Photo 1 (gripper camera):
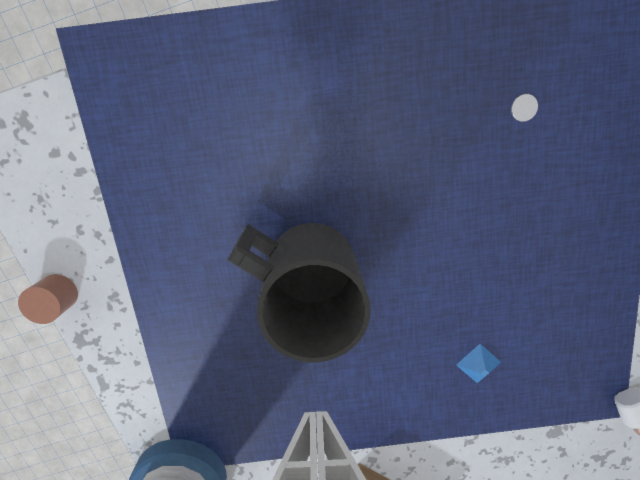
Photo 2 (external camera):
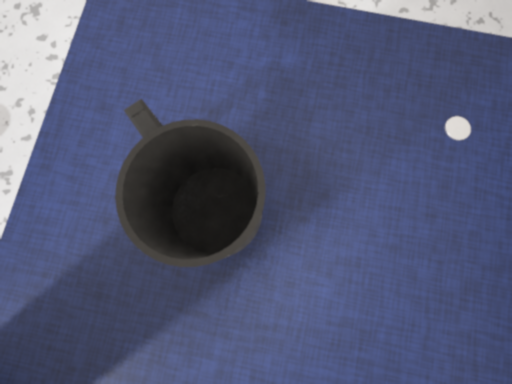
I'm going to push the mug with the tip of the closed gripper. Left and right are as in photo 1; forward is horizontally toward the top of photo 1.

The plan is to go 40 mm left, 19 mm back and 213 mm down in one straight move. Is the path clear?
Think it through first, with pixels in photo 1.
Path of the gripper's tip: (316, 429) to (262, 261)
Height above the table: 218 mm to 5 mm
After 133 mm, a finger hits the mug at (267, 293).
Answer: No.
